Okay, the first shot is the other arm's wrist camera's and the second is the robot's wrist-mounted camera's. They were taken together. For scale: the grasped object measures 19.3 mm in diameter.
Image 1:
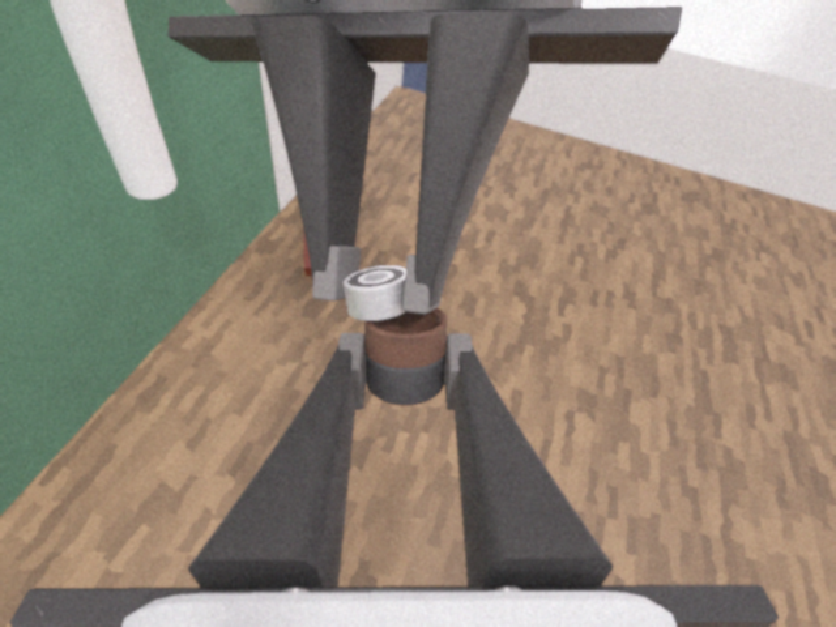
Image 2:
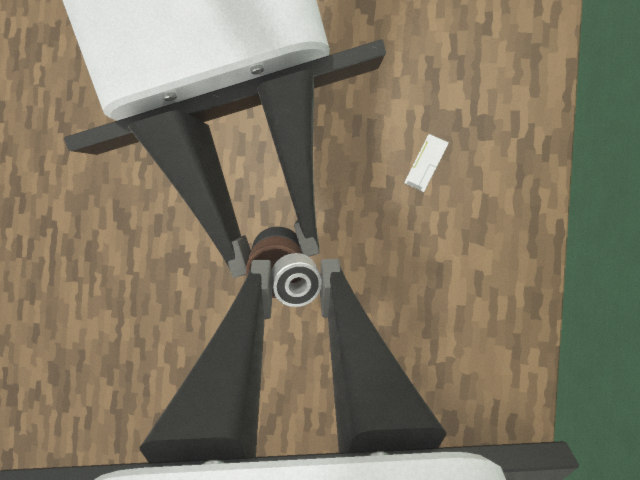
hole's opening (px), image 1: [405, 316]
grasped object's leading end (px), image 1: [380, 306]
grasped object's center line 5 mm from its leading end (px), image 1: [378, 290]
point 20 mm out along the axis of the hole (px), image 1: [406, 251]
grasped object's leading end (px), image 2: [294, 274]
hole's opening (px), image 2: [275, 273]
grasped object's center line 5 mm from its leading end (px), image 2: [296, 280]
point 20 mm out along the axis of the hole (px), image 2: [273, 298]
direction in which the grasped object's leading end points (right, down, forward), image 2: [-0.21, -0.36, 0.91]
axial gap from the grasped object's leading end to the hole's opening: 2.3 mm
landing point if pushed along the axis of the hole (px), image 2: [294, 272]
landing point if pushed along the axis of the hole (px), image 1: [381, 313]

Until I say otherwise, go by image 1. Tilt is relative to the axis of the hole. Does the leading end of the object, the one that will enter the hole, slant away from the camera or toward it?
toward

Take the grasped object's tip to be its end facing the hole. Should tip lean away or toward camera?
away

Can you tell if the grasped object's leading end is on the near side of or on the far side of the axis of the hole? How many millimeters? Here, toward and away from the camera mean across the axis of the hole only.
far side, 2.2 mm

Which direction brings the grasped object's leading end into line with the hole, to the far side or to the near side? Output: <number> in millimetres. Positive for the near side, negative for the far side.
+2.2

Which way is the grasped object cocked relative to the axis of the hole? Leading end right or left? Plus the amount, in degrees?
right, 8°

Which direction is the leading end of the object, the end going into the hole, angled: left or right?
right

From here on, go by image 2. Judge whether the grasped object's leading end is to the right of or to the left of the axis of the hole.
right

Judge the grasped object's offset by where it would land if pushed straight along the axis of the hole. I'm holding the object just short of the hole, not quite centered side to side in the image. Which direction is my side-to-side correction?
Leftward.
